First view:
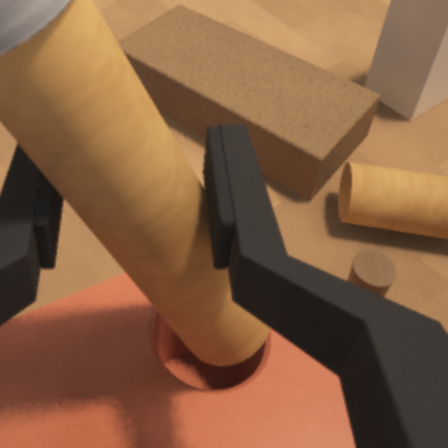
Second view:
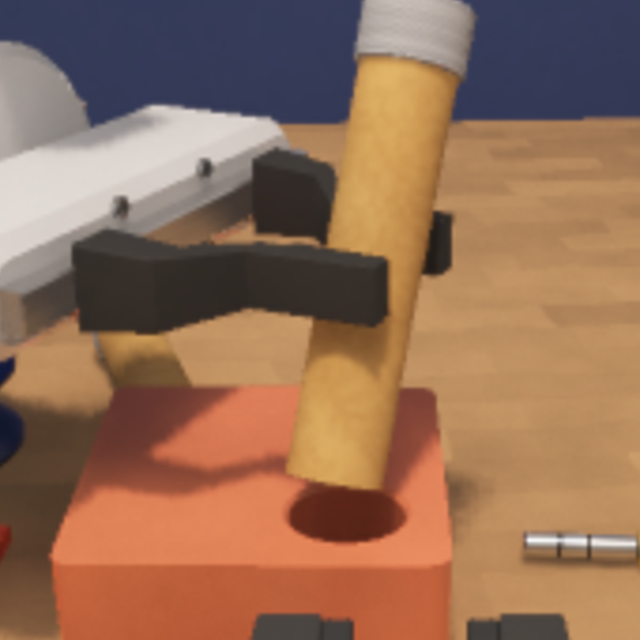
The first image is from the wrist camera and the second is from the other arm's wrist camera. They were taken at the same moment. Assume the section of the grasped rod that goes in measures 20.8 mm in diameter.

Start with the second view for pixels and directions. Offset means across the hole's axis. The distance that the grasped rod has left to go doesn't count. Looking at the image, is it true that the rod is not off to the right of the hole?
Yes
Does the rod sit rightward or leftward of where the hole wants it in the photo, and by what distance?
Leftward, 2.7 mm
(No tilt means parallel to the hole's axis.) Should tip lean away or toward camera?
away
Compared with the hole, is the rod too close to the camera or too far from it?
Too close
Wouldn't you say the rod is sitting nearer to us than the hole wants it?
Yes
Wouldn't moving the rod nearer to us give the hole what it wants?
No
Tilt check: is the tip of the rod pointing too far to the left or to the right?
left
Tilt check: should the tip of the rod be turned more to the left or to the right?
right
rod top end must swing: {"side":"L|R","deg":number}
{"side":"L","deg":11}
